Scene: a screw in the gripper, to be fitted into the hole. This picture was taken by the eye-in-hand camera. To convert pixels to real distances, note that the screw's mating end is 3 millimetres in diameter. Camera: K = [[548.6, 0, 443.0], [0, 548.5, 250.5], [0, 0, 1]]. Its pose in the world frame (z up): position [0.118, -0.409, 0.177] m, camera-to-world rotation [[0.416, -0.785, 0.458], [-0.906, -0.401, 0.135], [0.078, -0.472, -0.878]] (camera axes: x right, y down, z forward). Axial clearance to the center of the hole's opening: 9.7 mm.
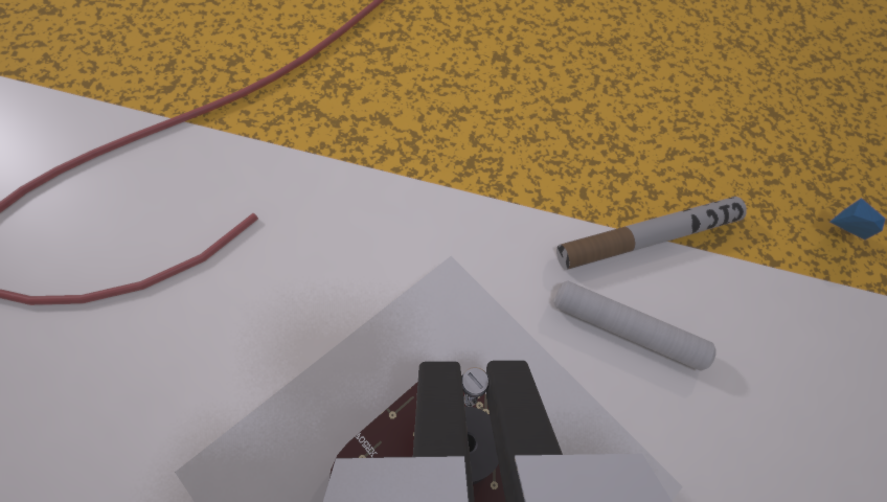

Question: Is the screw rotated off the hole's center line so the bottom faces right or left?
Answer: right
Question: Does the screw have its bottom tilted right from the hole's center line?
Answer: yes
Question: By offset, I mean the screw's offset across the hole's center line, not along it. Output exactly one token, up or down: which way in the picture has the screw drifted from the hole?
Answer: up
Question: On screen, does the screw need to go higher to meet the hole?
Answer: No
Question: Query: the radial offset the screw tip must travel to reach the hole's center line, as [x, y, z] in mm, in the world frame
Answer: [-6.7, -3.5, 0.0]
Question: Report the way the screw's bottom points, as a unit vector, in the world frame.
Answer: [0.01, -0.05, -1.00]
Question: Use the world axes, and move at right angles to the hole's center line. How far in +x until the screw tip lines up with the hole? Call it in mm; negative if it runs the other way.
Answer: -7
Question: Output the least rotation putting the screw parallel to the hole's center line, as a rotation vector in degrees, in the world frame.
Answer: [3, 1, 0]
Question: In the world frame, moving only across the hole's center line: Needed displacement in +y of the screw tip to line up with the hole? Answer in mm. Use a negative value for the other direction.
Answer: -4
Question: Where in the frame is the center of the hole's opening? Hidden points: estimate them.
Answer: (467, 442)
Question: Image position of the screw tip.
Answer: (470, 400)
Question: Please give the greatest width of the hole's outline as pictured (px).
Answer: 18 px
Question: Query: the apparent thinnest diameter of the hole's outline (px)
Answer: 17 px
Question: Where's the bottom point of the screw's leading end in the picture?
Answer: (470, 406)
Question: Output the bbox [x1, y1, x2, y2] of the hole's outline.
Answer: [458, 433, 476, 452]
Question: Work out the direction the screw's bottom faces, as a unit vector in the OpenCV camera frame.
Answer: [-0.02, 0.48, 0.88]
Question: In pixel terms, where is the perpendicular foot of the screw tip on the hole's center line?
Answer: (472, 435)
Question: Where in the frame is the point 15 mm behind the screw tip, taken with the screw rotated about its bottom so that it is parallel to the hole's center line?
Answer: (479, 382)
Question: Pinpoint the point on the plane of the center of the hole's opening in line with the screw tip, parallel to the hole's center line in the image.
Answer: (465, 409)
